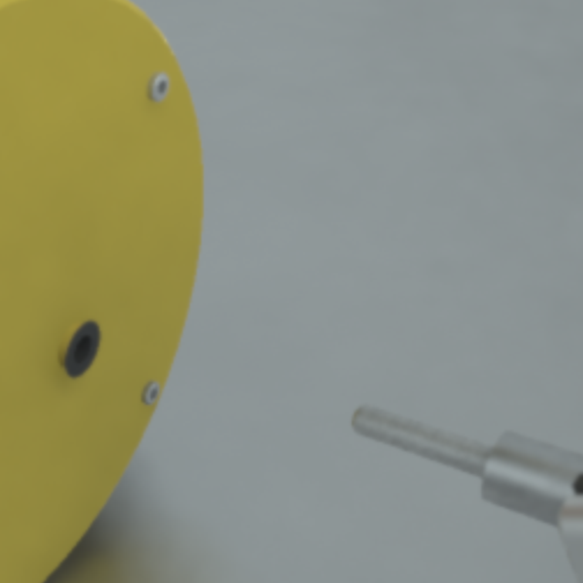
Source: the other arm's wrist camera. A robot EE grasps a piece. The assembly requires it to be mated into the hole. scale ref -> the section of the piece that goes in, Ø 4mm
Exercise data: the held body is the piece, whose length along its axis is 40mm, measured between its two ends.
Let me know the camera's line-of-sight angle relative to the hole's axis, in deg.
61
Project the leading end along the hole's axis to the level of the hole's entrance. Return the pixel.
(64,305)
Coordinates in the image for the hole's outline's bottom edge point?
(77,363)
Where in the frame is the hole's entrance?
(82,349)
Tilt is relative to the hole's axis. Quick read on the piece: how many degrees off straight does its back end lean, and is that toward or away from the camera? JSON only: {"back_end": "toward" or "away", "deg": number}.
{"back_end": "toward", "deg": 6}
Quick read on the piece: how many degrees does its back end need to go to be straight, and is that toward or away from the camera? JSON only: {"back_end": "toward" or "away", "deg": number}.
{"back_end": "away", "deg": 6}
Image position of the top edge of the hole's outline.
(88,335)
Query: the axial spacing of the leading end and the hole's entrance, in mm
47.2
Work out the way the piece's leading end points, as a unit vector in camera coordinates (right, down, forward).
[-0.76, -0.26, 0.59]
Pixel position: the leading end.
(357,417)
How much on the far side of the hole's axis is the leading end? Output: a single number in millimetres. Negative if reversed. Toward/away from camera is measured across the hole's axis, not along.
-10.4
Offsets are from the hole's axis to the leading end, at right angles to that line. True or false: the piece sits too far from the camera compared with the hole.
False
